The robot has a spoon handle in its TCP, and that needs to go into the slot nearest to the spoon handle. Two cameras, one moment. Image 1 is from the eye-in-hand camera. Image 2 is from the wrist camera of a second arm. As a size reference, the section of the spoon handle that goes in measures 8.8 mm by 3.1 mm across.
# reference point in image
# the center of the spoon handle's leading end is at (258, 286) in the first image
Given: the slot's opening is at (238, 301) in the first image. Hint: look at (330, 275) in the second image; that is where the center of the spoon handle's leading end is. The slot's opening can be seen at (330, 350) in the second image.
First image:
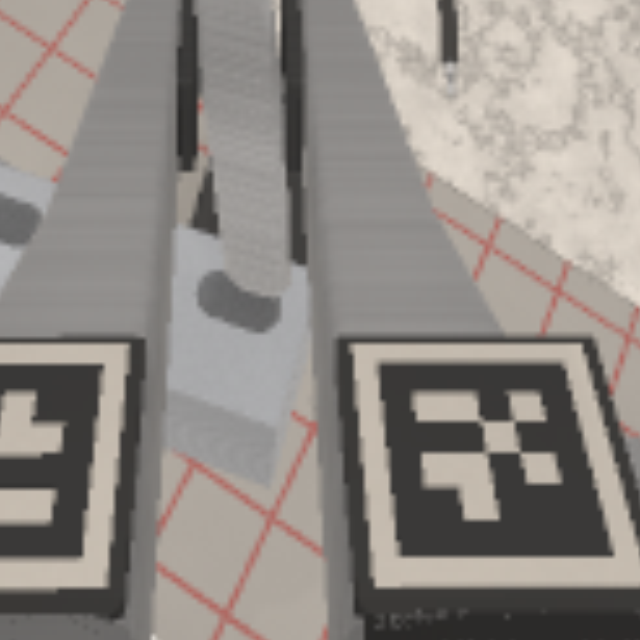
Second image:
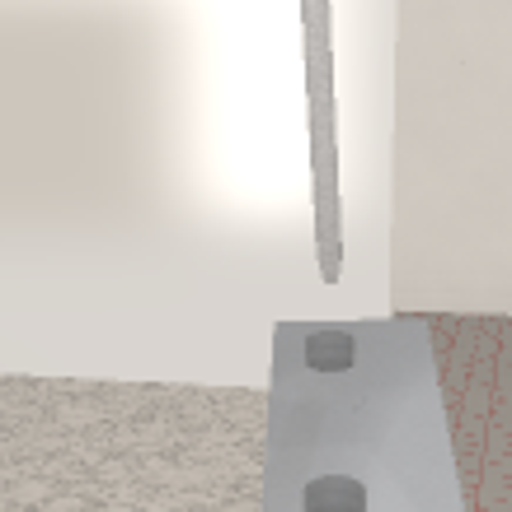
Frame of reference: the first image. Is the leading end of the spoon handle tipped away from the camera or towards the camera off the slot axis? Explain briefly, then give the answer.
If it were straight, the spoon handle would be seen about 18° from end-on
It's seen about 22° from end-on
Its rear end leans 22 - 18 = 4° away from the camera, so its leading end points towards the camera
So: towards

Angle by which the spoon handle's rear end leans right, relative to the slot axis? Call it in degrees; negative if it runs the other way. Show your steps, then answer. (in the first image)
Leading end at (258, 286)
50 mm back along its center line: (242, 93)
If it were straight, that would be at (264, 118)
The difference has a component of 22.3 px left
At about 9.84 px/mm, that's 22.3 / 9.84 = 2.3 mm
Its rear end leans asin(2.3 / 50) = 3° that way, so its leading end points right
So: -3

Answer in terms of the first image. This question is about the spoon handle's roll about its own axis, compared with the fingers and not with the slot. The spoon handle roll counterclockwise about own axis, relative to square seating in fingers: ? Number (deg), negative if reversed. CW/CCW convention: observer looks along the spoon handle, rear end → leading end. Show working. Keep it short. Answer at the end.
Across its leading end, its midline runs from (239, 281) to (277, 292)
Square in the fingers, that would run from (238, 287) to (278, 286)
So it's rolled about 18° clockwise
So: -18
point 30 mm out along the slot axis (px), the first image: (238, 217)
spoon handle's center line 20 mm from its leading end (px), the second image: (321, 116)
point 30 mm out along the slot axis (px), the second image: (326, 111)
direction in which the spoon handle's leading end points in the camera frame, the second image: [0.03, 0.79, 0.61]
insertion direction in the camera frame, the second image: [0.00, 0.83, 0.56]
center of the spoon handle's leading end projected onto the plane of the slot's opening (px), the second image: (331, 340)
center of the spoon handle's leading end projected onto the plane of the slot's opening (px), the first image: (257, 309)
